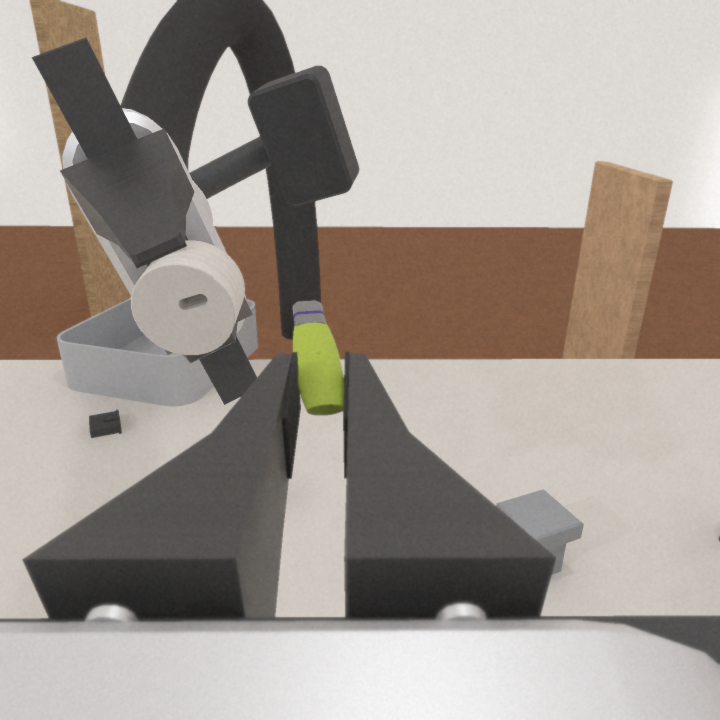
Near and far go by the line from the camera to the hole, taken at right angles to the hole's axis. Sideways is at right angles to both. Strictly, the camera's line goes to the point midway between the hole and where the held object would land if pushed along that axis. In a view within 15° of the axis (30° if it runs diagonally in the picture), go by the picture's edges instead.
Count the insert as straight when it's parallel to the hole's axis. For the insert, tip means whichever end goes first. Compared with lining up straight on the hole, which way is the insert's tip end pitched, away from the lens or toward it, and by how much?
Away from the lens, 6°
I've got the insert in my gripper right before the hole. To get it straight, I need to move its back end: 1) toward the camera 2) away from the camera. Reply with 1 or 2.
2
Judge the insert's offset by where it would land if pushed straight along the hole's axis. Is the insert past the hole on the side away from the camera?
No
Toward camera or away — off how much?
10.8 mm toward the camera.
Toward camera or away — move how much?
10.8 mm away from the camera.
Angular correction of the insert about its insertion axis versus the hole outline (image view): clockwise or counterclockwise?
counterclockwise
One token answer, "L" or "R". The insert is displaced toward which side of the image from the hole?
R
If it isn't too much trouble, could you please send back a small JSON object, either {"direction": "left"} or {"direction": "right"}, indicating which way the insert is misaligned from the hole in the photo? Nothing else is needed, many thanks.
{"direction": "right"}
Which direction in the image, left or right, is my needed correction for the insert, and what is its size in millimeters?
Left, 27.0 mm
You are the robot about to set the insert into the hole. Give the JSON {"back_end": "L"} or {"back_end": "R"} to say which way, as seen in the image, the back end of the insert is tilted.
{"back_end": "R"}
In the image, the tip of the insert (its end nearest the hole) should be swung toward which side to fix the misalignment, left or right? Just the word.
right
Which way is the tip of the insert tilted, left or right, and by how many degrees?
Left, 7 degrees
